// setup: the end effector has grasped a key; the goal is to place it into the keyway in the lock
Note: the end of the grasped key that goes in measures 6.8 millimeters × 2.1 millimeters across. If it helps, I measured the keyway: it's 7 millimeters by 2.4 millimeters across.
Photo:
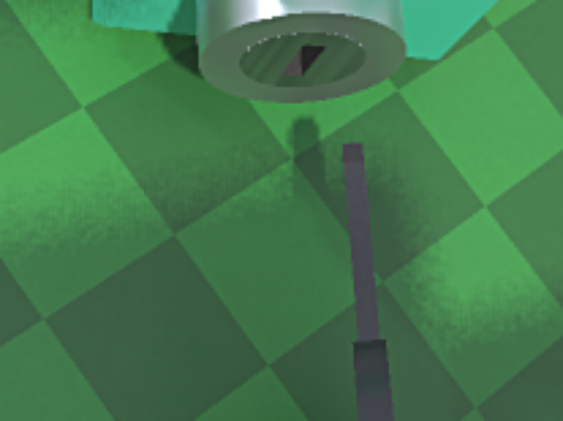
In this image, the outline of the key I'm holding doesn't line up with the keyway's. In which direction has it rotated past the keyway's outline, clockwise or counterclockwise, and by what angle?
Counterclockwise, 24°.

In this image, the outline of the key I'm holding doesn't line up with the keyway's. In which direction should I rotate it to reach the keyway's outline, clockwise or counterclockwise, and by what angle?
Clockwise, 24°.

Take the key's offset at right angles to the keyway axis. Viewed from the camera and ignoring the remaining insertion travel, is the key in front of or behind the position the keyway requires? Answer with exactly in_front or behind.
behind

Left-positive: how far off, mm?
-4 mm
